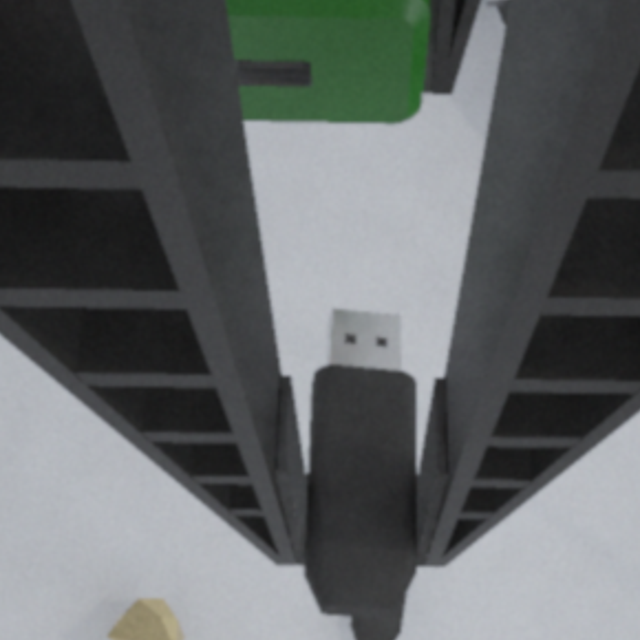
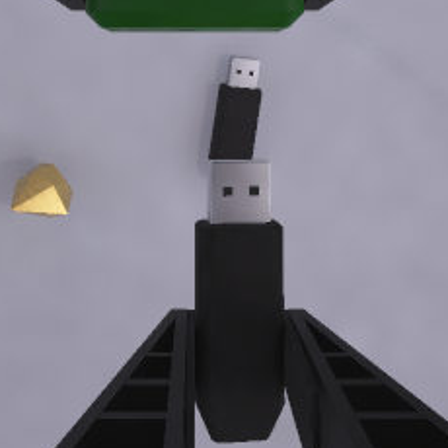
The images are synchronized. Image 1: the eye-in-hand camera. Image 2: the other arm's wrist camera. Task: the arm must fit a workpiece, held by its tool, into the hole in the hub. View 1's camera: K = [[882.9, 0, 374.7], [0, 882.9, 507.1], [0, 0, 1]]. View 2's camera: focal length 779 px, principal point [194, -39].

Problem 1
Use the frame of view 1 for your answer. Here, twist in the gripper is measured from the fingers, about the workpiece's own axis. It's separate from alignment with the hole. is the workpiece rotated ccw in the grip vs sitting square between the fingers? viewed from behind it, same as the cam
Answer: no
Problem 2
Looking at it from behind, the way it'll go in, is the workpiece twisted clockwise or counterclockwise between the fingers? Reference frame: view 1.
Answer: clockwise
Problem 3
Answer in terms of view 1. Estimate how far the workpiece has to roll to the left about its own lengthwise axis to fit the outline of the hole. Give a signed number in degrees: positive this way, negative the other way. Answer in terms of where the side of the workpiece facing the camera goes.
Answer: 9
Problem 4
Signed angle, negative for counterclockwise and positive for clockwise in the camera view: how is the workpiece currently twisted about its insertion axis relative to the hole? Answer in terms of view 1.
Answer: 9°
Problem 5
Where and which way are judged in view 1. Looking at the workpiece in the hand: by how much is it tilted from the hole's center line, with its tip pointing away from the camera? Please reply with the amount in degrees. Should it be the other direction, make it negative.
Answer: 1
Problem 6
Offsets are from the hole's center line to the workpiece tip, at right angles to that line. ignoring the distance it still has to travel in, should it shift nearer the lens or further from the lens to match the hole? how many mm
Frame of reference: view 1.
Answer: nearer the lens, 26.5 mm
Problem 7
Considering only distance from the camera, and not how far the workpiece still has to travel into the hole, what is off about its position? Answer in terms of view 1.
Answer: It is too far from the camera
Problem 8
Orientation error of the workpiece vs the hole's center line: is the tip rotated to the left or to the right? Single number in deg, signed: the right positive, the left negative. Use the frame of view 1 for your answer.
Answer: 0
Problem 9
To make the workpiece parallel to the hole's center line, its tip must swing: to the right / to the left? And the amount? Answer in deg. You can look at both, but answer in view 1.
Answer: 0°
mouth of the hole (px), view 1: [269, 73]
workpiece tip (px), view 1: [364, 317]
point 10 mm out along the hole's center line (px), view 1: [266, 127]
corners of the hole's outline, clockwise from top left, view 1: [225, 59], [310, 61], [312, 87], [230, 85]
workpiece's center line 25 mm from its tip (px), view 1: [362, 453]
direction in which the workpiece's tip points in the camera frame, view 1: [0.01, -0.94, 0.33]
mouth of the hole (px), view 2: [160, 29]
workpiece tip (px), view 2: [238, 160]
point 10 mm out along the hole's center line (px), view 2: [160, 89]
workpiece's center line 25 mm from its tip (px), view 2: [238, 291]
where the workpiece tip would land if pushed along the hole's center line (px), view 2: [237, 35]
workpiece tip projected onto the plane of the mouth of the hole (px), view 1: [366, 195]
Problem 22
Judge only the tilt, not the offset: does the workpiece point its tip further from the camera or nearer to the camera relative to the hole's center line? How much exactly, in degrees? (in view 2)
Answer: 1° further
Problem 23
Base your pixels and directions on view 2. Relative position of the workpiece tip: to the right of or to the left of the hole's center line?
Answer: right
